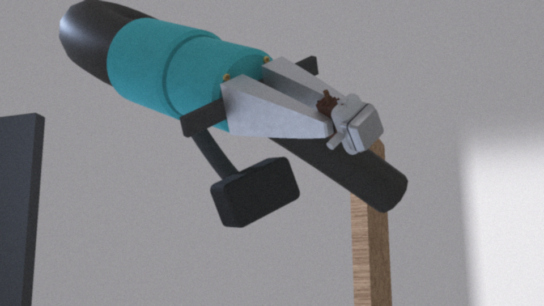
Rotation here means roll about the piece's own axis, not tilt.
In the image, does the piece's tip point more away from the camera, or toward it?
Toward
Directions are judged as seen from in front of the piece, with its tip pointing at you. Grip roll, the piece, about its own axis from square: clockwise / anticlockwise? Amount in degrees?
16.5 degrees anticlockwise
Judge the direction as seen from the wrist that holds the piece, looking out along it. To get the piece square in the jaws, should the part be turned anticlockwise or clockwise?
Anticlockwise
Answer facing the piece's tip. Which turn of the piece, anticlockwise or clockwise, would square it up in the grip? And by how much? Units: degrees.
16.5 degrees clockwise
